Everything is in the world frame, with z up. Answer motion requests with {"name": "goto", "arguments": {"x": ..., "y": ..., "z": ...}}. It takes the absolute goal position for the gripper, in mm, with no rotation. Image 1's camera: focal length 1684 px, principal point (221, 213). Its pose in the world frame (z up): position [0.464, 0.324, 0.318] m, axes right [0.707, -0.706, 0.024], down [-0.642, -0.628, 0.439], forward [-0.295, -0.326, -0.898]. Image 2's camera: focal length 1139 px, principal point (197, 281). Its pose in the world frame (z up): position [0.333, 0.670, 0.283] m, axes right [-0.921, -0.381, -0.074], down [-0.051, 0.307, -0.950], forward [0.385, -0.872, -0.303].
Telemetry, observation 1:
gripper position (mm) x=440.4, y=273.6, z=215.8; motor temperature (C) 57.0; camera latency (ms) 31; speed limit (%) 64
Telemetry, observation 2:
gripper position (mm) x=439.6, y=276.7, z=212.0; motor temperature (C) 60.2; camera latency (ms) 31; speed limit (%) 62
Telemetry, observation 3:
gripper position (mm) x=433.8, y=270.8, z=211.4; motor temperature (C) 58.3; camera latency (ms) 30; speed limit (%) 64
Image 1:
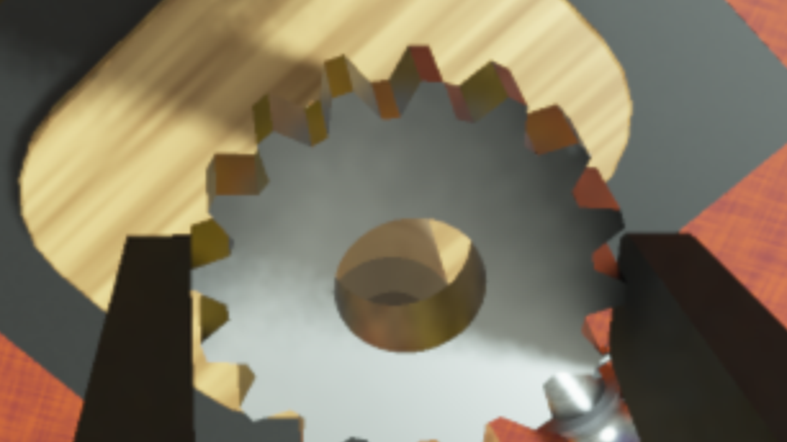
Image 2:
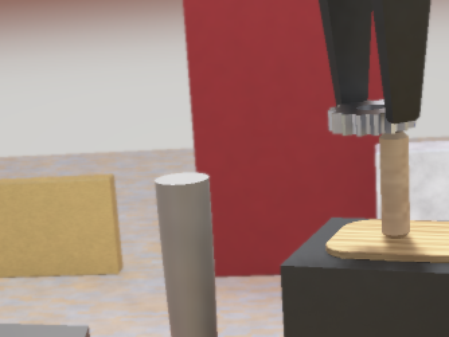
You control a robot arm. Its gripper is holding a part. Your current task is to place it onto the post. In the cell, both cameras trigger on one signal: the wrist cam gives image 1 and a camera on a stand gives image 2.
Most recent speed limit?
64%

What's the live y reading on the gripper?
270.8 mm

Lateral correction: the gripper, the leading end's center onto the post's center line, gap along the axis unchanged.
{"name": "goto", "arguments": {"x": 427.6, "y": 264.3, "z": 211.4}}
